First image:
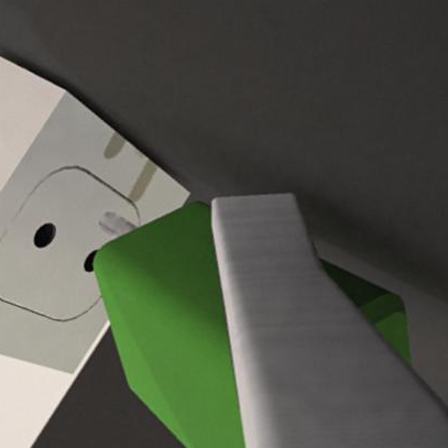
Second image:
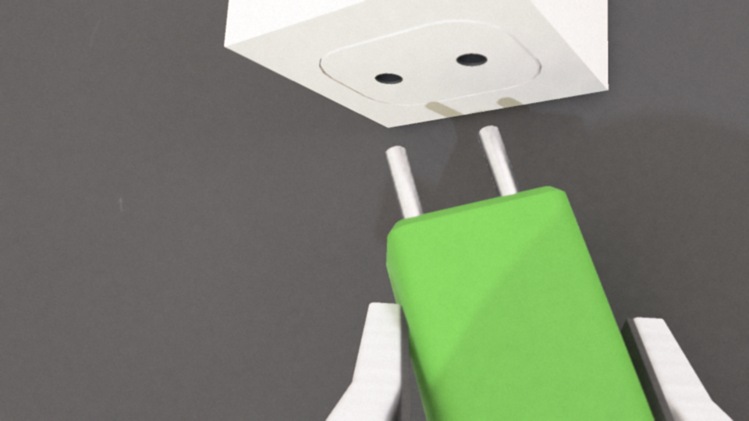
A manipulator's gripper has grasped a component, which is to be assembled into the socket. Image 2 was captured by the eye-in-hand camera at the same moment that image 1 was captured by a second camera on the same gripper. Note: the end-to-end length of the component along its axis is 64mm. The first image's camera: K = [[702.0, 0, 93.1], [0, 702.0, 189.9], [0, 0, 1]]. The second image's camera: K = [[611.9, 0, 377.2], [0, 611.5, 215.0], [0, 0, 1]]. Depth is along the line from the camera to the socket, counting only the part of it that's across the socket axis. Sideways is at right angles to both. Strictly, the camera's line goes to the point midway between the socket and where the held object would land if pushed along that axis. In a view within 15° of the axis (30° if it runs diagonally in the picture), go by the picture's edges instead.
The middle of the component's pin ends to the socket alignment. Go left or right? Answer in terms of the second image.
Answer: left
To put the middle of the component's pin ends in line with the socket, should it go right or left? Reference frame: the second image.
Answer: left
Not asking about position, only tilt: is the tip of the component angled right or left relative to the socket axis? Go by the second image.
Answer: left
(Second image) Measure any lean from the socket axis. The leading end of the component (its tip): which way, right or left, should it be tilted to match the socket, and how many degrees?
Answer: Right, 18°
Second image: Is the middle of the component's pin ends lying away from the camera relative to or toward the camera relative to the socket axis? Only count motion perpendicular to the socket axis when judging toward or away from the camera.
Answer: away
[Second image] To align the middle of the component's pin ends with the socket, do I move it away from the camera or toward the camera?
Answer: toward
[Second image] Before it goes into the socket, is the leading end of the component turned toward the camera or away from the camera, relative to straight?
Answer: away
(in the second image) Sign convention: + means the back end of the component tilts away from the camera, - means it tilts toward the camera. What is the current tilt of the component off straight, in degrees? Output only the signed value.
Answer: -11
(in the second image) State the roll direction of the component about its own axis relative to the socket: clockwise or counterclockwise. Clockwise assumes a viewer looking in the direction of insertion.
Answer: clockwise
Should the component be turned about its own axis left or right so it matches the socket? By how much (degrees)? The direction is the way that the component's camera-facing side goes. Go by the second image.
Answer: 37° left
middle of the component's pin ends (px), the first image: [119, 261]
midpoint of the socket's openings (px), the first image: [70, 248]
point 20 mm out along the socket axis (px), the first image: [133, 295]
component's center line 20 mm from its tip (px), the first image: [170, 299]
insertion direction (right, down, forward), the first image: [-0.65, -0.41, 0.64]
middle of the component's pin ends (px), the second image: [440, 140]
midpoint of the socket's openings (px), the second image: [428, 69]
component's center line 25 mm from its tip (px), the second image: [478, 257]
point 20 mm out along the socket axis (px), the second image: [424, 168]
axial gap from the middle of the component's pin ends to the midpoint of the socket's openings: 13 mm
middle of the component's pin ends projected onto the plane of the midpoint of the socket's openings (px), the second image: [443, 76]
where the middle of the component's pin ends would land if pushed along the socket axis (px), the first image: [77, 231]
